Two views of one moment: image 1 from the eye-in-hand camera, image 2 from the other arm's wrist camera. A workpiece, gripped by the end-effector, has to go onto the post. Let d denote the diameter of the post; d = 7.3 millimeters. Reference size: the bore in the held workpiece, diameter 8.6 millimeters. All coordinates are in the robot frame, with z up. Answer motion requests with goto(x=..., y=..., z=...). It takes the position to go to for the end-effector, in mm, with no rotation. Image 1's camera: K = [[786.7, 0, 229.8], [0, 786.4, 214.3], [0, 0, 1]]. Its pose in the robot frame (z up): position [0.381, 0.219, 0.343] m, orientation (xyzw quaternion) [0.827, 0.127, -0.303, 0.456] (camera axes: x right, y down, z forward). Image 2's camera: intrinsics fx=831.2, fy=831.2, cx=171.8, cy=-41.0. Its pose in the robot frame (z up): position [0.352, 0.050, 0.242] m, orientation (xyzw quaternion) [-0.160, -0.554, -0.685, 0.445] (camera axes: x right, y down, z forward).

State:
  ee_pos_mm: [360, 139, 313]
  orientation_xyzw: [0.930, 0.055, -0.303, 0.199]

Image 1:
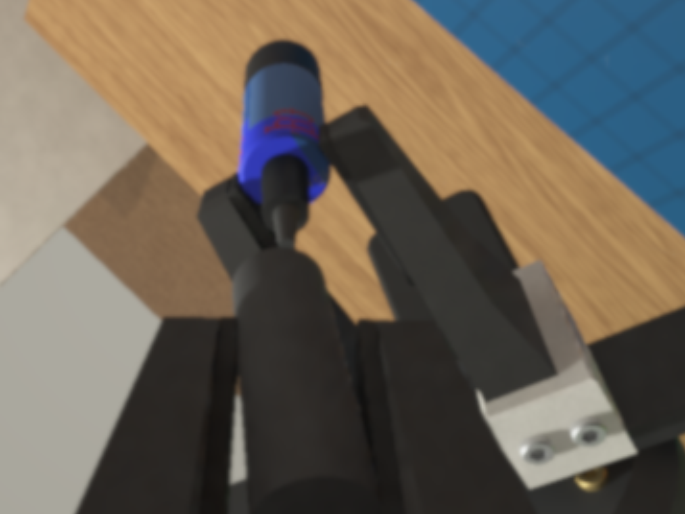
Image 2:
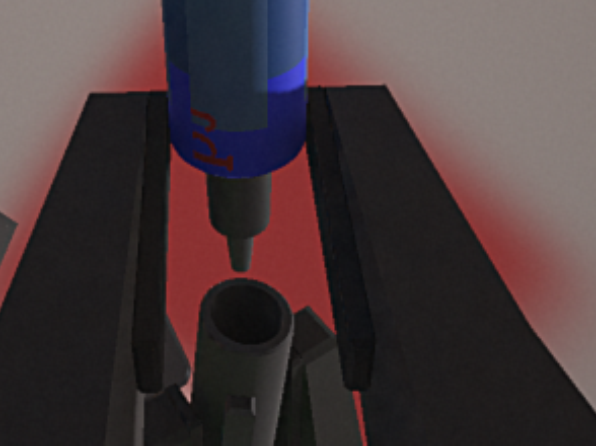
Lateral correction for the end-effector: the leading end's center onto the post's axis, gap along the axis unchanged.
goto(x=361, y=138, z=313)
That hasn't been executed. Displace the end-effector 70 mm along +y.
goto(x=360, y=209, z=313)
